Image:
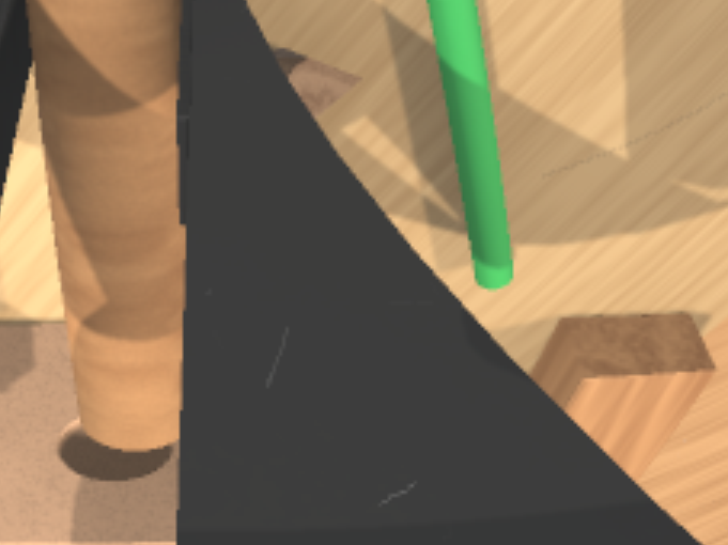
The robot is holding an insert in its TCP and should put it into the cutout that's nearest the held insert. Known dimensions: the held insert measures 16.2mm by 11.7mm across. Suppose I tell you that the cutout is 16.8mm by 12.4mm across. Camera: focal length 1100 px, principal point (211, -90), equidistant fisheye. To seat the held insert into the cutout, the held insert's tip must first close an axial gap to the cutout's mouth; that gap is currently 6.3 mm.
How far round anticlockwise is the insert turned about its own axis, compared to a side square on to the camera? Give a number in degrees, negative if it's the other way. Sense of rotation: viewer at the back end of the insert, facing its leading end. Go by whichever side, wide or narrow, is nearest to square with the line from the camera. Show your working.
Across its leading end, its midline runs from (84, 418) to (187, 420)
Square to the camera, that would run from (84, 423) to (187, 415)
So it's rolled about 7° clockwise
Final answer: -7
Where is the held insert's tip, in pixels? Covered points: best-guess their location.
(135, 419)
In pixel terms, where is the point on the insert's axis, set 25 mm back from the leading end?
(126, 310)
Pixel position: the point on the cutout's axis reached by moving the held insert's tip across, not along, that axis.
(112, 421)
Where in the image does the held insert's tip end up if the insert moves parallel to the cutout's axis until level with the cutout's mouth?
(137, 443)
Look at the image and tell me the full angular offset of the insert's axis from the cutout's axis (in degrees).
0
